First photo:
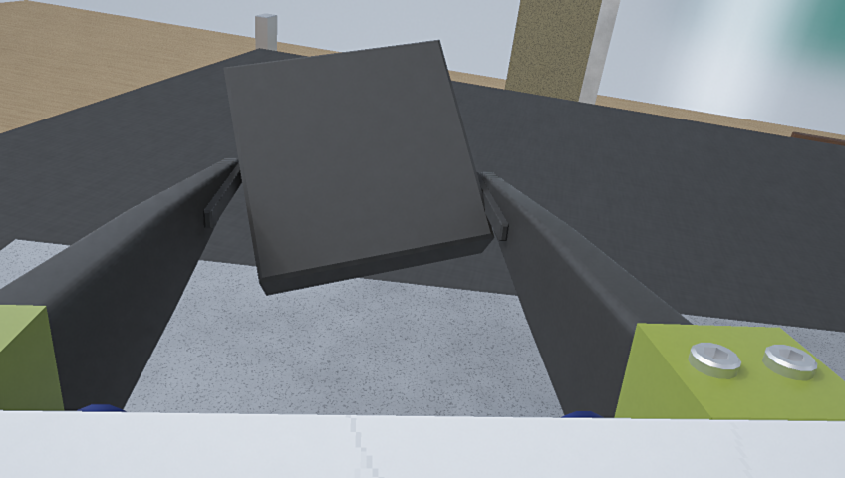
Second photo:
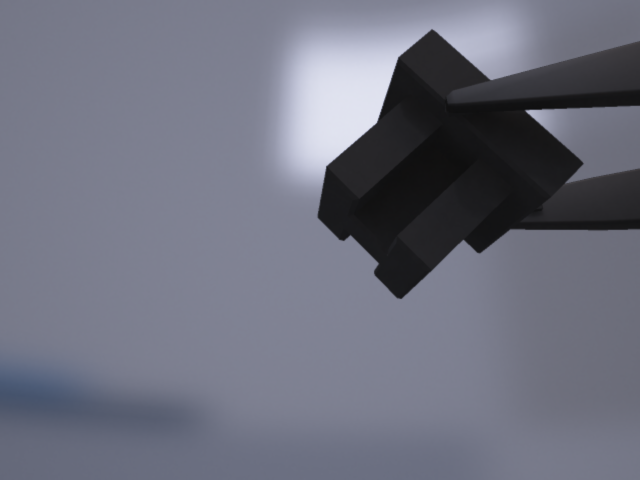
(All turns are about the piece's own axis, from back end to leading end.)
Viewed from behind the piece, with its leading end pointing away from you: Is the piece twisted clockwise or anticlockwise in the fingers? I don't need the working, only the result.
Anticlockwise
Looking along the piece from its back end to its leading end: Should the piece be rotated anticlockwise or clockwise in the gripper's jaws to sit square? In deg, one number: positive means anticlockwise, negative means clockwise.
-14
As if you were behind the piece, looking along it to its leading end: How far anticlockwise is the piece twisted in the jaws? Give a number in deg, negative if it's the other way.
+14
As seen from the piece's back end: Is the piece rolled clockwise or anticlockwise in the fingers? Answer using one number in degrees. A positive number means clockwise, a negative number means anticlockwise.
-14
